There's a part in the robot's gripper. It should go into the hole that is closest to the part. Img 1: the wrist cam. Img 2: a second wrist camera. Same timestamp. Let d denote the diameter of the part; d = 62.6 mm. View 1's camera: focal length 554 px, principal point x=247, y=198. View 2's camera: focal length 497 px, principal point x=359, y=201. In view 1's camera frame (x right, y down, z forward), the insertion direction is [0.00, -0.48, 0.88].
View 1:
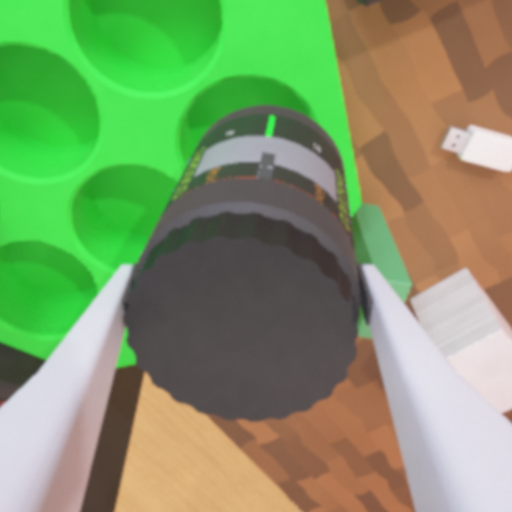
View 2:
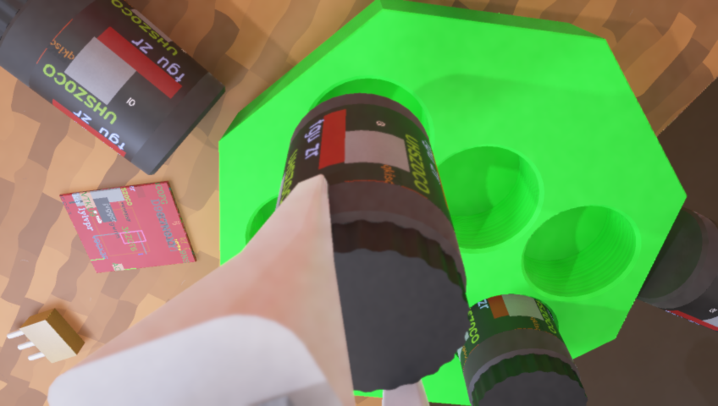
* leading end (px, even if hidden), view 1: x=267, y=178
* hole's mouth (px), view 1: x=248, y=146
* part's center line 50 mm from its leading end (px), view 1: x=255, y=242
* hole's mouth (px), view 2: x=368, y=141
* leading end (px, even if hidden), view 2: x=359, y=158
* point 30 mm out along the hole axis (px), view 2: x=369, y=166
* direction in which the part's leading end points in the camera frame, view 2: [-0.01, -0.57, 0.82]
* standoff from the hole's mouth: 36 mm
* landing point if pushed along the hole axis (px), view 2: x=359, y=129
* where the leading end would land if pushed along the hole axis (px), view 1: x=264, y=143
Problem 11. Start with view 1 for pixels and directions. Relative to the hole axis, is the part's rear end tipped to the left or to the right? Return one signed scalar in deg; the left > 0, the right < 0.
6
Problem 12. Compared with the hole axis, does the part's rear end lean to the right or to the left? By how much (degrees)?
left, 6 degrees
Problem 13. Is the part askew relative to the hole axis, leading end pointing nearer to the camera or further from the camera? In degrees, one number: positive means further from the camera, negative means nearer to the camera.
2
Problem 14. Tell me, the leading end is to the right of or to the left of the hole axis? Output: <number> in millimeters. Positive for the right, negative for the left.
8
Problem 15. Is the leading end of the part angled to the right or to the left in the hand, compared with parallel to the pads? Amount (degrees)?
right, 6 degrees
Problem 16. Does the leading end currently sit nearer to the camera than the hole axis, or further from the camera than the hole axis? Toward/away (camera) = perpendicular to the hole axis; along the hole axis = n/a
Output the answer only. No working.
nearer
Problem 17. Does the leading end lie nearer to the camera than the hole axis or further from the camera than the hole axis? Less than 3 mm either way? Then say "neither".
neither
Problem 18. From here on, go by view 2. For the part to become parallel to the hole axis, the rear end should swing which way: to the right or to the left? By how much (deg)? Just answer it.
left, 1 degree
